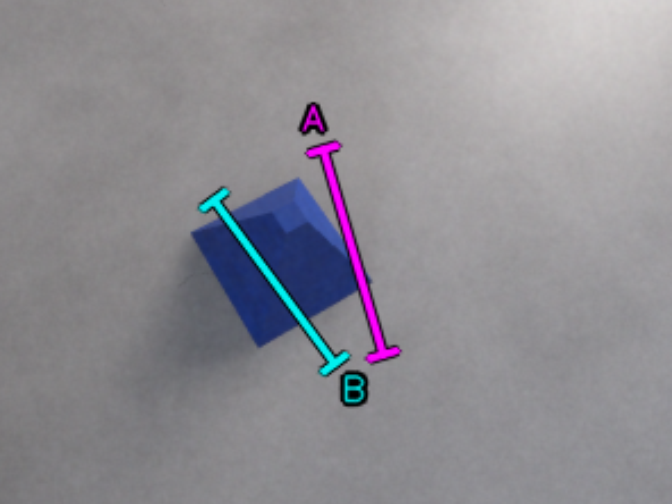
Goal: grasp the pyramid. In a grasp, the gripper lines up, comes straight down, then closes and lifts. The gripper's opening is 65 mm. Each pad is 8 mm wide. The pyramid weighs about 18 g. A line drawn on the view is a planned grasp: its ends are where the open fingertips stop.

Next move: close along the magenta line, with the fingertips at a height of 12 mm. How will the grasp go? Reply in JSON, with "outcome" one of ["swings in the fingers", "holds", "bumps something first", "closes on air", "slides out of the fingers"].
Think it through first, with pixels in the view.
Open fingertips: [323, 149] and [383, 354]
Way in: clear.
The fingers overlap it by 2 mm from their tips.
They meet a corner or a slope.
That's too steep for friction to hold.
Answer: {"outcome": "slides out of the fingers"}
